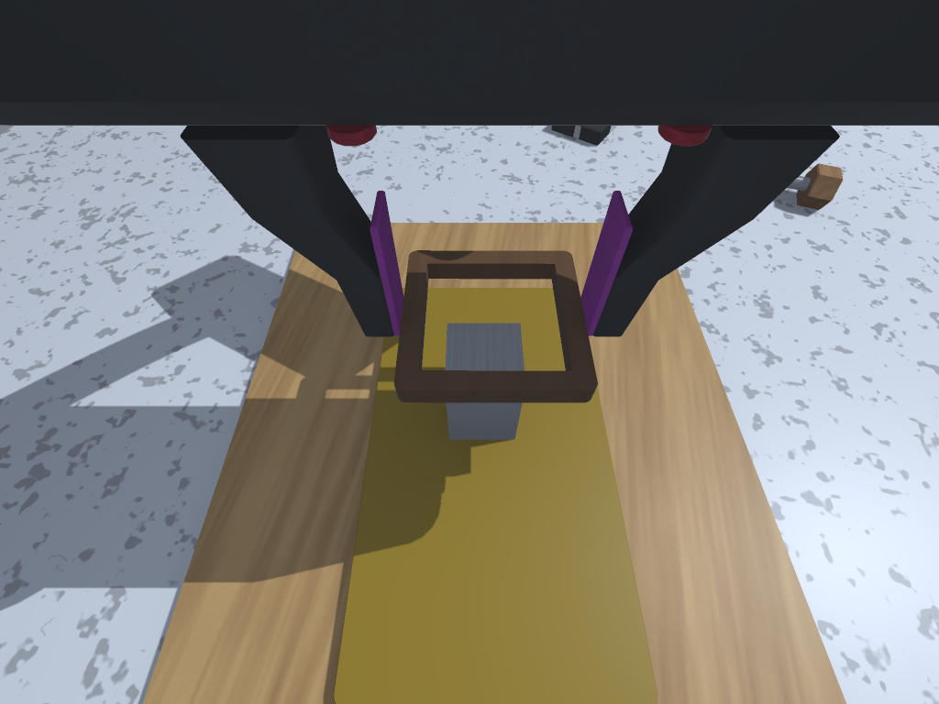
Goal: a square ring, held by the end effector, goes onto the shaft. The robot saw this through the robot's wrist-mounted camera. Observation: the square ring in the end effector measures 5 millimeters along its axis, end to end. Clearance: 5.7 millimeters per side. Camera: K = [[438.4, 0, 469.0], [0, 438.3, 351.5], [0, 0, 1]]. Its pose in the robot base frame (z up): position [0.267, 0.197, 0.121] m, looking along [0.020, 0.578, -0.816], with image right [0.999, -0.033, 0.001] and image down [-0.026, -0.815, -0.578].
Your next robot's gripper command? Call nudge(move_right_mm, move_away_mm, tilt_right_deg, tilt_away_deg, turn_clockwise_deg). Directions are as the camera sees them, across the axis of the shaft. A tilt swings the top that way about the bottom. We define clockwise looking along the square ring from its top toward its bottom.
nudge(-1.4, -1.0, 0, 0, 0)

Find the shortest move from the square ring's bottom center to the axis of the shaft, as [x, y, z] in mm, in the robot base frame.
[-1.5, -0.9, 0.0]

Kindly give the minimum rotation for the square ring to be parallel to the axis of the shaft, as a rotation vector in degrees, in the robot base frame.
[0, 0, 0]

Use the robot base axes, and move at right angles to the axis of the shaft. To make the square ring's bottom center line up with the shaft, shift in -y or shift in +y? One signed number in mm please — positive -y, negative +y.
0.9

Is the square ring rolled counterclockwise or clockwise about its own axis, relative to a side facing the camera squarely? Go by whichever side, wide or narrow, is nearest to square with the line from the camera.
counterclockwise

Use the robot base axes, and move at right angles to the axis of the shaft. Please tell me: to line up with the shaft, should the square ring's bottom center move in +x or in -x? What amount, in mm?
-x, 1.5 mm

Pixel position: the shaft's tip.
(484, 352)

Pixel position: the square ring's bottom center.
(491, 326)

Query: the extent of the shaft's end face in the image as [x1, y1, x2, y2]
[444, 322, 525, 386]

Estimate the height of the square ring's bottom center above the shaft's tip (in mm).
8.7 mm

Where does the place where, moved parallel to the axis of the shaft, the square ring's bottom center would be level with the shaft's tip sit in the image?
(490, 349)
